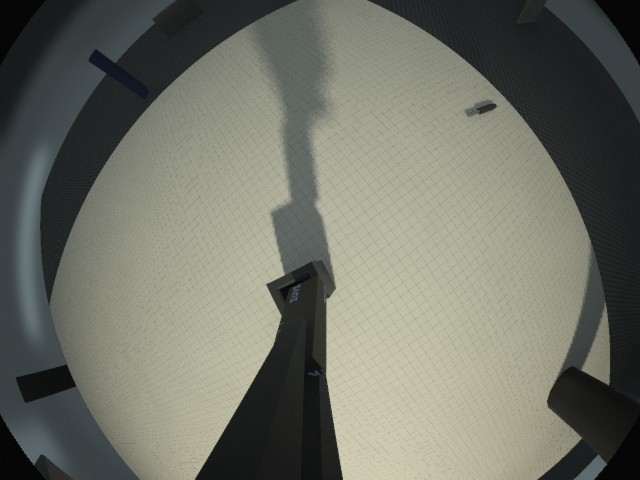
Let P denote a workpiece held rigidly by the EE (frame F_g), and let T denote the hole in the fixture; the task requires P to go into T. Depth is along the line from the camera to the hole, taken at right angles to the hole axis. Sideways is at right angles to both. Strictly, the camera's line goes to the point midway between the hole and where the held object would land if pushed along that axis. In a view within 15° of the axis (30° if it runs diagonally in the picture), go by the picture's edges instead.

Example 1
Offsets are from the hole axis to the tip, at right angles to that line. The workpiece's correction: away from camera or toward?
Away from the camera.
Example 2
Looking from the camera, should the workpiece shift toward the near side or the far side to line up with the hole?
Far side
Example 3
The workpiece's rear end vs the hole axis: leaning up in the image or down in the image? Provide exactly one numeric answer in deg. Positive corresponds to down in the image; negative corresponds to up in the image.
23
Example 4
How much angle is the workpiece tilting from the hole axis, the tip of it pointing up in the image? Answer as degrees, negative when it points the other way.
23
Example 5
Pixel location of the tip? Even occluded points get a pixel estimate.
(307, 288)
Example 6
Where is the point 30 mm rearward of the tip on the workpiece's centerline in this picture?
(303, 317)
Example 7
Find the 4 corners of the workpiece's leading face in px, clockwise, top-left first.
(289, 288), (318, 274), (326, 287), (298, 300)
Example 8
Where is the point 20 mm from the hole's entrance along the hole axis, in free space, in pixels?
(287, 296)
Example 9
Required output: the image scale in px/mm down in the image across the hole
1.5
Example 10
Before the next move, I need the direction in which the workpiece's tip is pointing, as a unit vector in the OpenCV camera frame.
[0.02, -0.30, 0.95]
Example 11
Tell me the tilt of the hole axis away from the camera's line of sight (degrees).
18°
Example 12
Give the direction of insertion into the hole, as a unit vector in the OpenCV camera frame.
[0.17, 0.07, 0.98]
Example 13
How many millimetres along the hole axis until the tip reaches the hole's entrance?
7.0 mm
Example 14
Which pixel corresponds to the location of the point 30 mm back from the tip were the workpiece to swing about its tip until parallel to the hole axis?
(294, 296)
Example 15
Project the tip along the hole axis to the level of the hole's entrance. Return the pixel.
(310, 286)
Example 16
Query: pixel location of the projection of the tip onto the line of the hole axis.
(293, 292)
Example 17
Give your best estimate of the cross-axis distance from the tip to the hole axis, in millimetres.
9.7 mm
